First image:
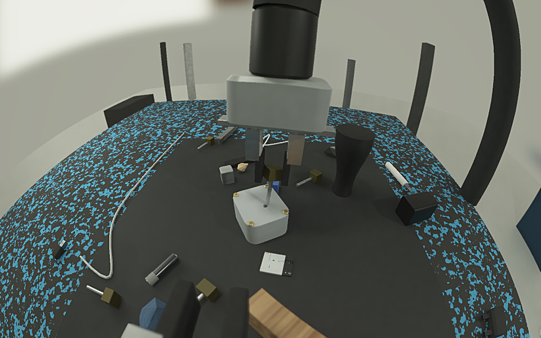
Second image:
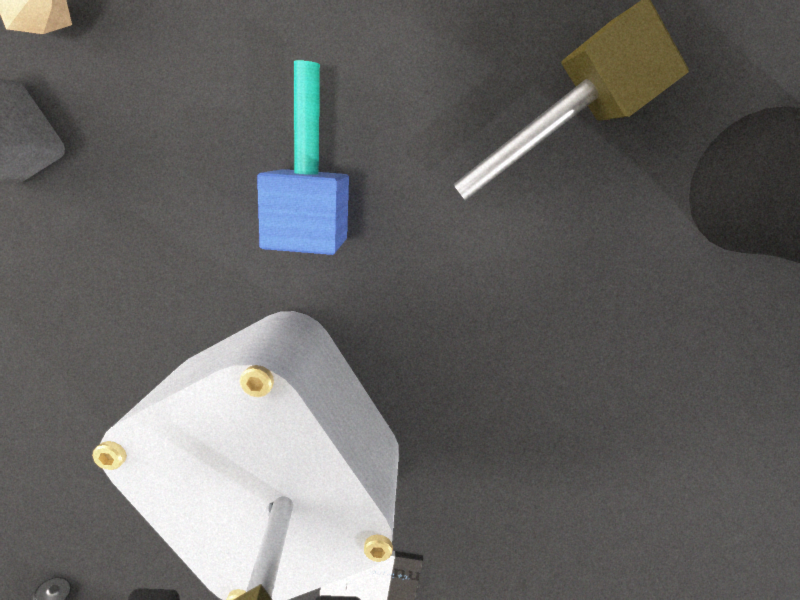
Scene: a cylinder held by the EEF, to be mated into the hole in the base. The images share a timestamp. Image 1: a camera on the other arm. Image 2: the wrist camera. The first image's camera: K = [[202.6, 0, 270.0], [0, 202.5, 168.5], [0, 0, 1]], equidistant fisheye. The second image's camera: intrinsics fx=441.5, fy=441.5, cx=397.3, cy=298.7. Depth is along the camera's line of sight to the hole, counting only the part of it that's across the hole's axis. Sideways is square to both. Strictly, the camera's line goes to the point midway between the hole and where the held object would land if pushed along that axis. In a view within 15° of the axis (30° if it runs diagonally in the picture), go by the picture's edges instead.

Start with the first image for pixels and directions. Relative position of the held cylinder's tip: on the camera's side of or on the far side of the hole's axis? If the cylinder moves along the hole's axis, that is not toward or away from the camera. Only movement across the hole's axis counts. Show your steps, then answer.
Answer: The first image: leading end at (266, 204), hole at (265, 205)
The second image: leading end at (283, 505), hole at (277, 511)
Let g be the gap along the axis, d the offset away from the first image's camera, and s the offset to the right in the first image
s ≈ 1.8 mm
In the first image it looks 2.0 mm out along the axis: 0.72 g + 0.7 d = 2.0
In the second image it looks -1.4 mm out along the axis: 0.74 g - 0.6 d - 0.3 s = -1.4
Solving: g = 0.6 mm, d = 2.2 mm
So: Far side

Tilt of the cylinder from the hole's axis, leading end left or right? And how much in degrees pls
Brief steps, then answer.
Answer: Leading end at (266, 204)
30 mm back along its center line: (271, 181)
If it were straight, that would be at (266, 183)
The difference has a component of 4.2 px right
At about 0.95 px/mm, that's 4.2 / 0.95 = 4.4 mm
Its tail end leans asin(4.4 / 30) = 8° that way, so its leading end points left
So: 8° left

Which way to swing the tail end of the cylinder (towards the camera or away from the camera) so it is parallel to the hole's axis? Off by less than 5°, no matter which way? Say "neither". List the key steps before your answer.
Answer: Leading end at (266, 204)
30 mm back along its center line: (271, 181)
If it were straight, that would be at (266, 183)
The difference has a component of 2.6 px away from the camera
At about 0.58 px/mm, that's 2.6 / 0.58 = 4.5 mm
Its tail end leans asin(4.5 / 30) = 9° that way, so its leading end points towards the camera
So: Towards
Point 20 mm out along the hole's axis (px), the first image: (265, 192)
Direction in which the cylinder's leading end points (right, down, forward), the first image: [-0.16, 0.90, 0.41]
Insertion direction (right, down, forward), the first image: [-0.01, 0.83, 0.56]
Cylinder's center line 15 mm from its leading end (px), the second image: (269, 554)
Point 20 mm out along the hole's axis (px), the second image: (245, 594)
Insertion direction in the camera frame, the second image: [0.05, -0.33, 0.94]
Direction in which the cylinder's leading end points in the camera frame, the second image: [-0.08, -0.17, 0.98]
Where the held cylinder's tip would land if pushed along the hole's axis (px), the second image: (283, 503)
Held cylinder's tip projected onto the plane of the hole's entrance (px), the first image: (266, 204)
